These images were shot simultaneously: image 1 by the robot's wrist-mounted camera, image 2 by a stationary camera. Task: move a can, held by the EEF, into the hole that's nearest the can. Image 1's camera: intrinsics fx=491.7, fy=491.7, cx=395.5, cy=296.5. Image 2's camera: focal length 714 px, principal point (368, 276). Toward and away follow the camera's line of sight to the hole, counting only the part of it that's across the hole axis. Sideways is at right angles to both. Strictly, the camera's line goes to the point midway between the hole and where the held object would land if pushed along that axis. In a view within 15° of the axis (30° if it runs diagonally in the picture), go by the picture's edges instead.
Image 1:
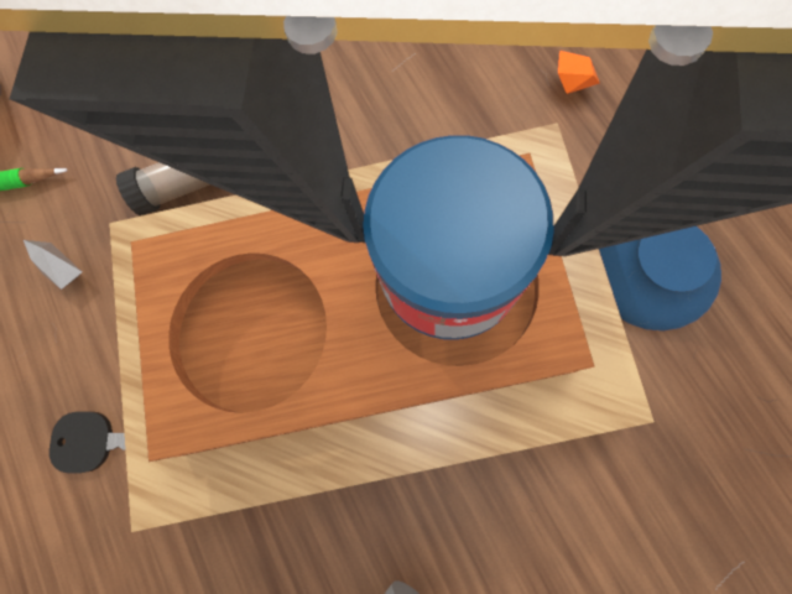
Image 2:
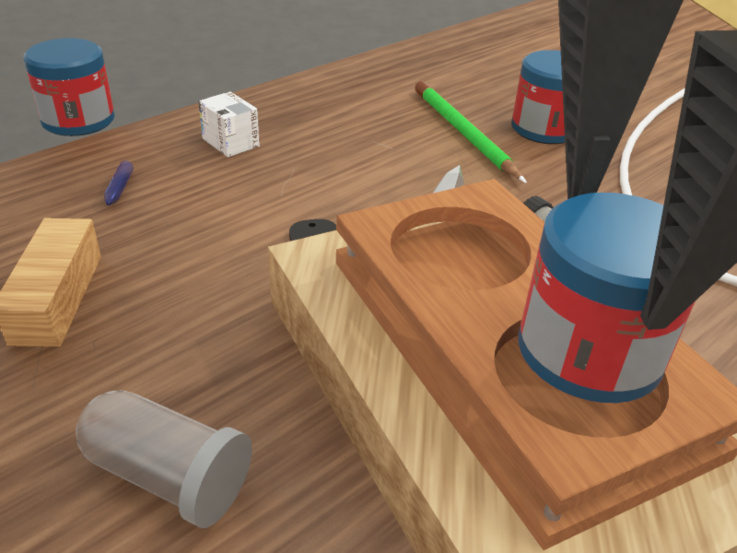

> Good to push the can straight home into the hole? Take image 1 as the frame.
Yes. It's lined up and straight, so push it straight in.
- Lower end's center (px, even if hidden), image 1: (450, 272)
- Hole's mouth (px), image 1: (456, 284)
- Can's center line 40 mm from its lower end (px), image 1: (456, 229)
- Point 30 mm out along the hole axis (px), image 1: (461, 257)
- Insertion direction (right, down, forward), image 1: [0.07, 0.23, 0.97]
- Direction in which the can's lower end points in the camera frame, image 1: [0.07, 0.23, 0.97]
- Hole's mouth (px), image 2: (580, 369)
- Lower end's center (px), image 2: (588, 353)
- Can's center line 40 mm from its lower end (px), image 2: (620, 254)
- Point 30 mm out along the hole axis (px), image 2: (602, 299)
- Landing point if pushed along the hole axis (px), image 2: (585, 363)
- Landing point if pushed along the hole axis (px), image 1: (449, 275)
